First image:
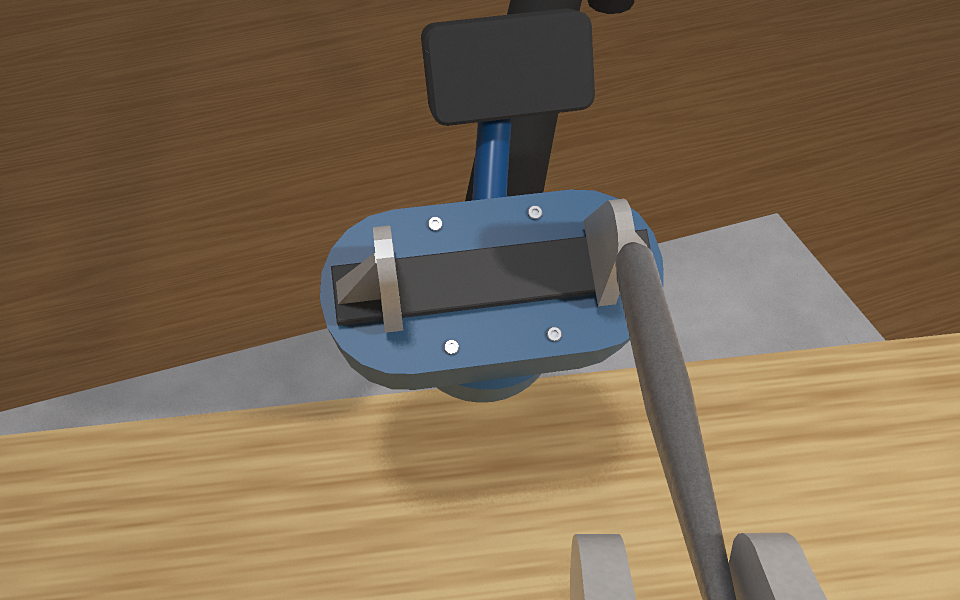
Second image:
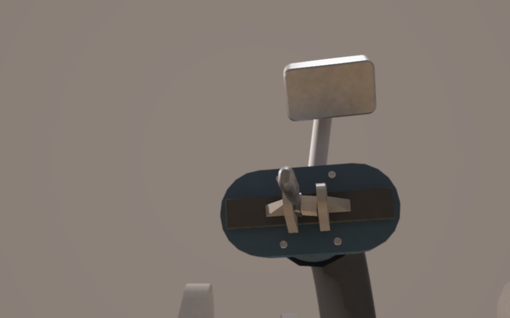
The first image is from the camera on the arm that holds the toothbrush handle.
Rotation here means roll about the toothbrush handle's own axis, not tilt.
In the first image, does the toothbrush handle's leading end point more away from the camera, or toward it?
away

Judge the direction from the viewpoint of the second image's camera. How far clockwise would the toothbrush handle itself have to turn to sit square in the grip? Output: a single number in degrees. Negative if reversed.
-7
